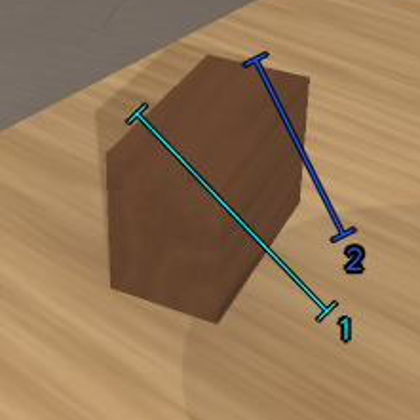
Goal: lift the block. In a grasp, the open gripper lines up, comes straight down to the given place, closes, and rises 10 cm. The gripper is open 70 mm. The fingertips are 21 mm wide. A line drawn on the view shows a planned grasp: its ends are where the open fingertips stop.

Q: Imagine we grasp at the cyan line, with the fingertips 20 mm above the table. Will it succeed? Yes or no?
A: Yes
